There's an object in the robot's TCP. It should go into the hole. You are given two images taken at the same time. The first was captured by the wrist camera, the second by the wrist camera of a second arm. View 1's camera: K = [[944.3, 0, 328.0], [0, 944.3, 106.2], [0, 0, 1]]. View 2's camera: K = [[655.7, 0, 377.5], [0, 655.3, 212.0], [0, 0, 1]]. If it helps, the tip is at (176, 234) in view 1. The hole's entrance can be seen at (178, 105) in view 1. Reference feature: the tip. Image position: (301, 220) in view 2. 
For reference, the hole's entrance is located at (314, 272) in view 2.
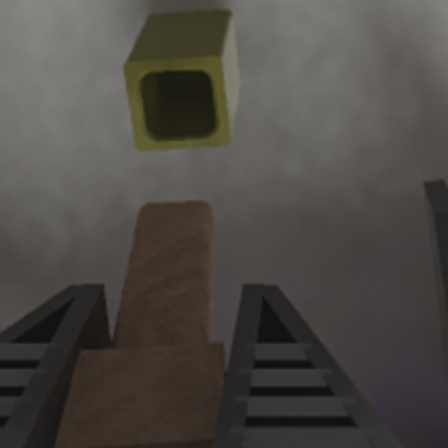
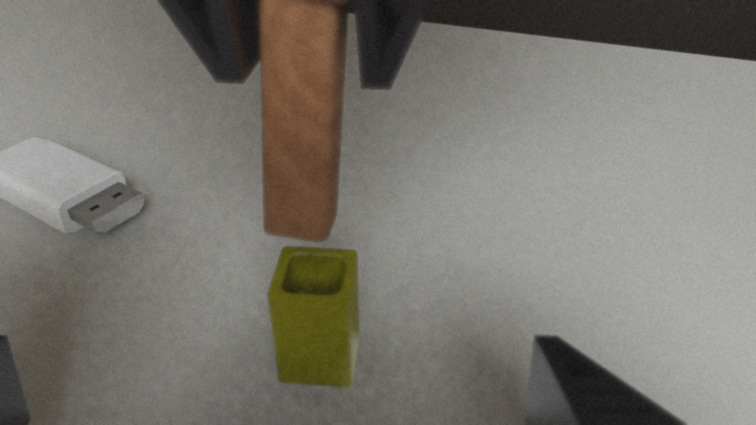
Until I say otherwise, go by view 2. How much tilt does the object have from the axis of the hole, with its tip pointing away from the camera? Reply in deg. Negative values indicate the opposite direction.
-2
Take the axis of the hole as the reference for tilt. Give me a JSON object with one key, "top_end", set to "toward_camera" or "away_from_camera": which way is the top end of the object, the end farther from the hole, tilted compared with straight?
{"top_end": "away_from_camera"}
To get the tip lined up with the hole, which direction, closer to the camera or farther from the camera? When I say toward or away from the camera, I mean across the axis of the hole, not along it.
Farther
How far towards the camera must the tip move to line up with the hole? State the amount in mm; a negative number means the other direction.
-9.6
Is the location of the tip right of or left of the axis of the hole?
Left
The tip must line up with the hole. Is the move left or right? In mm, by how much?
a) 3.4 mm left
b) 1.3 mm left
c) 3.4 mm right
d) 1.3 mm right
d
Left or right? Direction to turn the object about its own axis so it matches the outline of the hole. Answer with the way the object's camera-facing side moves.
Right
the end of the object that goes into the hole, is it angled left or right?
left
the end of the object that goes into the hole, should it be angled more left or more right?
right
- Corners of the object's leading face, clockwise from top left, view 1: (137, 203), (212, 199), (215, 264), (142, 268)
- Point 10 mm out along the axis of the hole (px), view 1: (168, 136)
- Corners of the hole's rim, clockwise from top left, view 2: (290, 252), (346, 255), (339, 294), (278, 290)
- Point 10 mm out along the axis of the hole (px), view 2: (310, 224)
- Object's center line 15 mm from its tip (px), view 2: (303, 122)
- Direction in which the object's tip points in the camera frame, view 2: [-0.08, 0.84, 0.54]
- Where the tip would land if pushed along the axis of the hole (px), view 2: (309, 313)
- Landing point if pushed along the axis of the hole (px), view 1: (192, 167)
